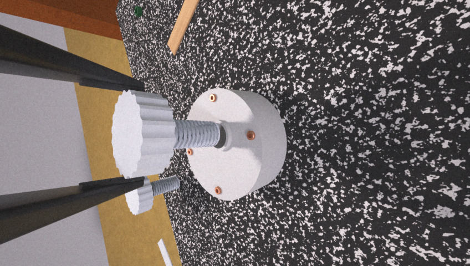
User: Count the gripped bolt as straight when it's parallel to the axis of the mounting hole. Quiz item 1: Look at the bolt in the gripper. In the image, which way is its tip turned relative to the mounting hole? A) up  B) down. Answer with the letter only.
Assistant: B
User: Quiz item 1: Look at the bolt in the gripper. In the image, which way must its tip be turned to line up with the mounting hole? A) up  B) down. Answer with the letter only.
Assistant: A
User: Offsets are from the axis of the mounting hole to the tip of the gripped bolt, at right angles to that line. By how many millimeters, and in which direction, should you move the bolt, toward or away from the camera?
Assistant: 2.5 mm away from the camera
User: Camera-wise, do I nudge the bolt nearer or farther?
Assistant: farther
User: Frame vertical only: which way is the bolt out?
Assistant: Toward the top
